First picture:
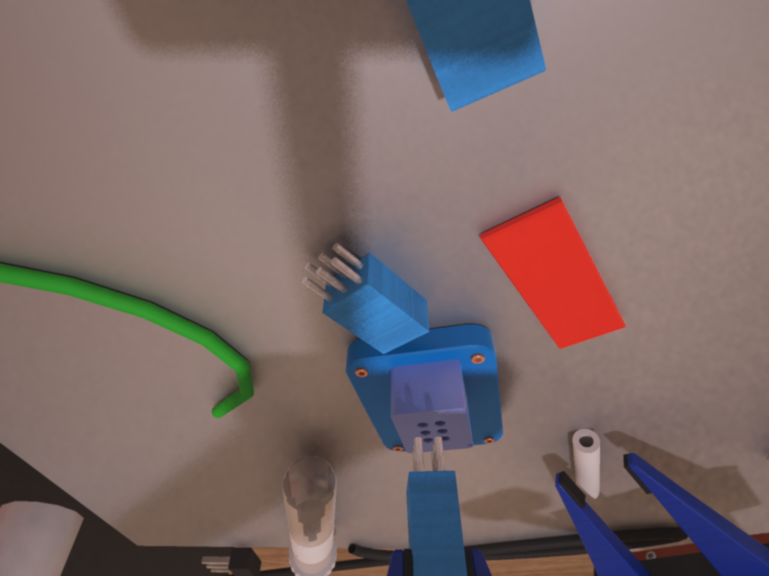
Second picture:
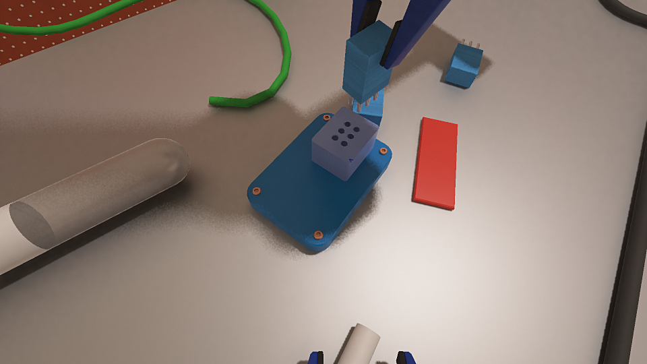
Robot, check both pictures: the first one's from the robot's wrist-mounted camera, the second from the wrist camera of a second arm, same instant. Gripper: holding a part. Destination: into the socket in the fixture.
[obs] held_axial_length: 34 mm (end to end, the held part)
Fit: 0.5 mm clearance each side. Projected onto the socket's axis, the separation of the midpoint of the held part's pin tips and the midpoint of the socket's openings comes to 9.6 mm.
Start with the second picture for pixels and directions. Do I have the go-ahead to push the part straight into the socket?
Not yet. Tilt the part's back end 4.5° further from the camera, pivoting on its leading end. Roll it 12.7° anticlockwise, as seen from its back end. Move the part 0.5 cm to the left and 1.2 cm nearer to the camera. Then slide it straight in.
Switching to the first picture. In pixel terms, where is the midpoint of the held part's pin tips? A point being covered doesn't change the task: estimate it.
(426, 445)
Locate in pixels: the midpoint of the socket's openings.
(433, 432)
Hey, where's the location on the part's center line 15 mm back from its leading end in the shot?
(431, 506)
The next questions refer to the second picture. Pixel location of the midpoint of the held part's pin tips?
(362, 101)
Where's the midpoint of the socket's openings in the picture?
(346, 133)
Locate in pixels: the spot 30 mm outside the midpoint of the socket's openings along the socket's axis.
(354, 82)
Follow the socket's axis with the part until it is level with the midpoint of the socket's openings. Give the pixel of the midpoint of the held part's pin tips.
(359, 115)
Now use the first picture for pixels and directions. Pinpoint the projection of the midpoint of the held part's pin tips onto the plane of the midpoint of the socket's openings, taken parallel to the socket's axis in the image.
(424, 412)
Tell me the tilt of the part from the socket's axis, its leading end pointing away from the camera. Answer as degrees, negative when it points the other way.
-4.5
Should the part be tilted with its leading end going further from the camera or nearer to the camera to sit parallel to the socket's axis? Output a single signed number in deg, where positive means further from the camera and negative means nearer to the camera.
4.5
